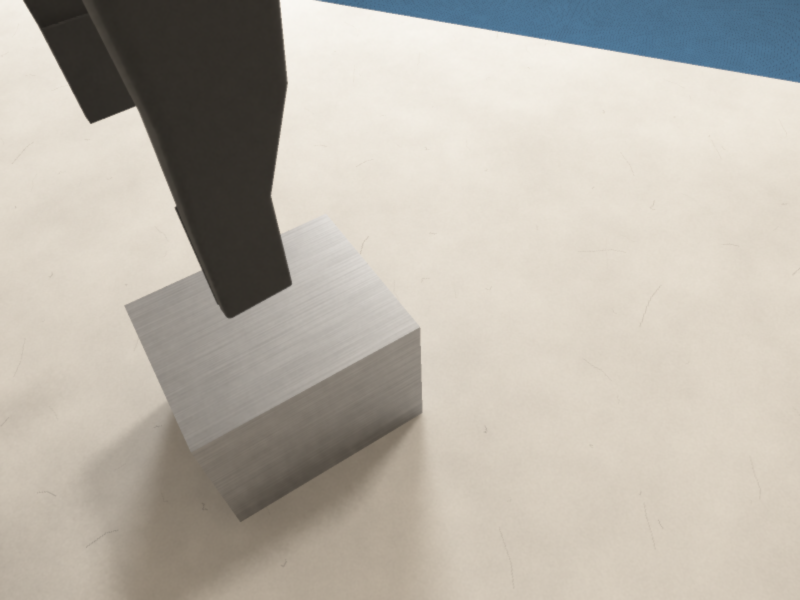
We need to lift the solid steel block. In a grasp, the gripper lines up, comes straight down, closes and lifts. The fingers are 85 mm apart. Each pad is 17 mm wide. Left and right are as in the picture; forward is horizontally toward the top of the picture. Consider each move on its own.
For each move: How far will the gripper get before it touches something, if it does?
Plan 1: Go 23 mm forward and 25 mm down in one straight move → All the way
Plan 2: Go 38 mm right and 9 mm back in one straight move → All the way
